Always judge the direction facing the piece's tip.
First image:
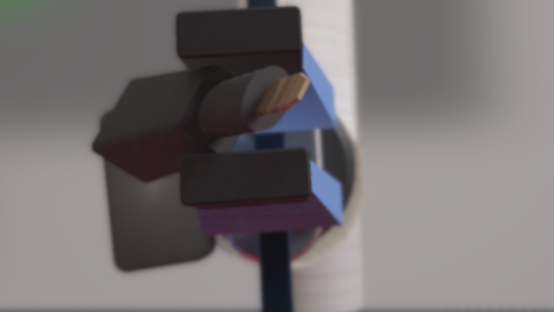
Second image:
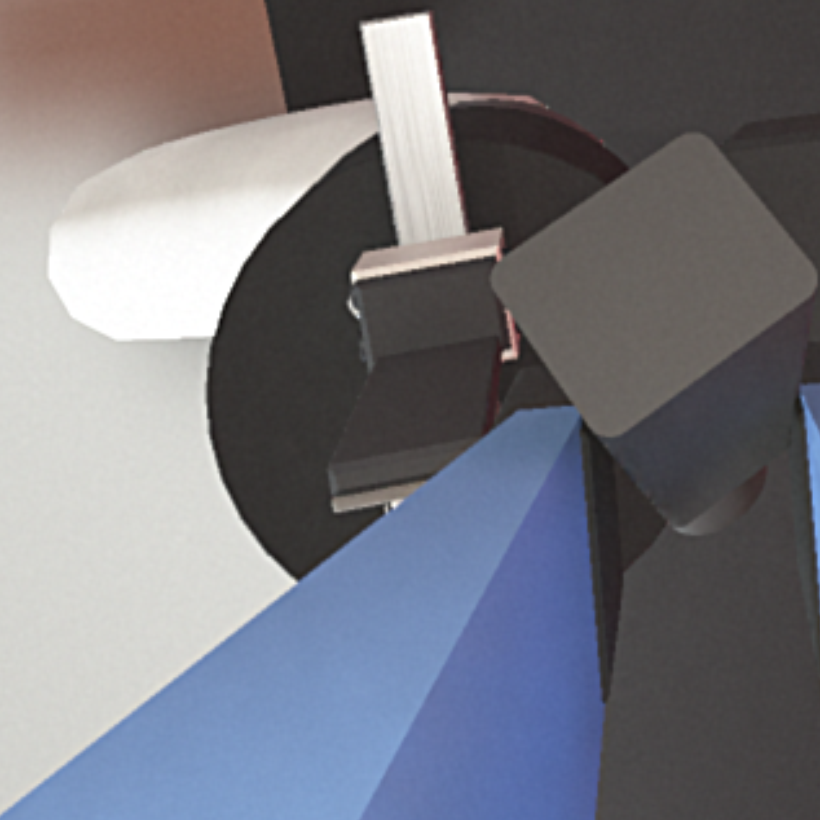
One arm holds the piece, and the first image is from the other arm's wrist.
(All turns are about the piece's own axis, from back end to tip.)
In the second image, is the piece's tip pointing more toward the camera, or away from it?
away
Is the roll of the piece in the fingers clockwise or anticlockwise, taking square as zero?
clockwise
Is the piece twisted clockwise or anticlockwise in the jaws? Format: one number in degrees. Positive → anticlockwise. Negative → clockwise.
-31.4
